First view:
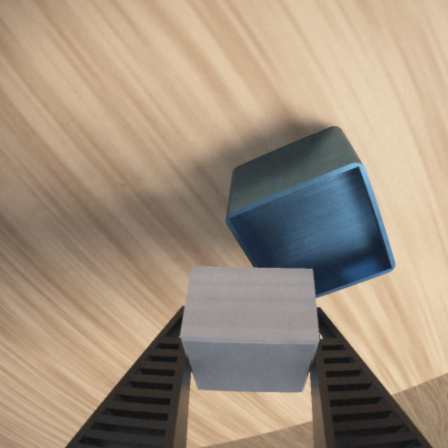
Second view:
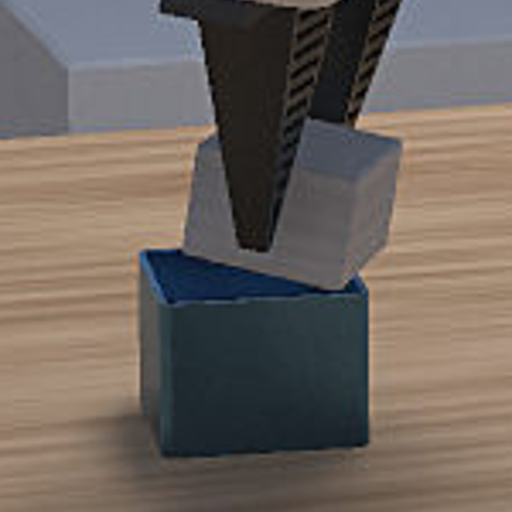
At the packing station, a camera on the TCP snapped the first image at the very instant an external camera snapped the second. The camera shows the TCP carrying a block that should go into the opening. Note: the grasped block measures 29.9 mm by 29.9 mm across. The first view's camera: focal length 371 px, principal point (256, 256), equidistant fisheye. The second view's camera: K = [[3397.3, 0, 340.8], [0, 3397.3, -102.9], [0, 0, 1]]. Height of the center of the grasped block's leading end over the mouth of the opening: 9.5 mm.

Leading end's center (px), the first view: (252, 301)
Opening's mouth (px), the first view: (317, 244)
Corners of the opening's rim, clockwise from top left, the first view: (228, 218), (358, 166), (392, 268), (283, 306)
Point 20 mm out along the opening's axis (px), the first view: (327, 295)
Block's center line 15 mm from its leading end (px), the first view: (250, 348)
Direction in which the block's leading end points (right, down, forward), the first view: [0.02, -0.74, 0.67]
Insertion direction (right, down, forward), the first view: [0.01, -0.62, 0.79]
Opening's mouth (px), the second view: (250, 271)
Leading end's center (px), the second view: (285, 251)
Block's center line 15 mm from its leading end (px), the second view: (297, 173)
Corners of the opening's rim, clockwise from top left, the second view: (143, 251), (329, 241), (362, 292), (166, 303)
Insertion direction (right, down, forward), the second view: [0.01, 0.99, 0.16]
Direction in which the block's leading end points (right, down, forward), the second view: [-0.15, 0.96, 0.22]
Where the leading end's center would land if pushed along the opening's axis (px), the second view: (285, 302)
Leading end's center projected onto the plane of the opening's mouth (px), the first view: (252, 278)
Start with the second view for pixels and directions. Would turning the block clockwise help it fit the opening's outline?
No.
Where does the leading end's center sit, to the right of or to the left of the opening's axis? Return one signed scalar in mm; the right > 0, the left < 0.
6.4
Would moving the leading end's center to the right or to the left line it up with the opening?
Left
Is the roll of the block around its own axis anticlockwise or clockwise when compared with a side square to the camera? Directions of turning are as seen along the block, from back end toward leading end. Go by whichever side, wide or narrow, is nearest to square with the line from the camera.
Clockwise
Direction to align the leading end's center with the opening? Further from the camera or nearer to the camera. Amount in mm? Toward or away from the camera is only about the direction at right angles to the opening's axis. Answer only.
Further, 20.8 mm
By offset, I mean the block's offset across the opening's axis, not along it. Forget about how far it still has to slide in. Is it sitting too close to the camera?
Yes
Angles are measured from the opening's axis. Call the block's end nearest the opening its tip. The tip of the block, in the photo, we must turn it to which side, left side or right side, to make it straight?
right
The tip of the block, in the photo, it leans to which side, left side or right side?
left
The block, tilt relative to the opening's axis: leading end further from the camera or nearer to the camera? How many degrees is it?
Further, 4 deg
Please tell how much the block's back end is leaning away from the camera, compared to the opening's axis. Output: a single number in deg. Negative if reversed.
-4
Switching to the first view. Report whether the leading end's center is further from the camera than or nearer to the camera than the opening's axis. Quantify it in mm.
Further, 10.3 mm
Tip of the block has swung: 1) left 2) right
2
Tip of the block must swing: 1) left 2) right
1
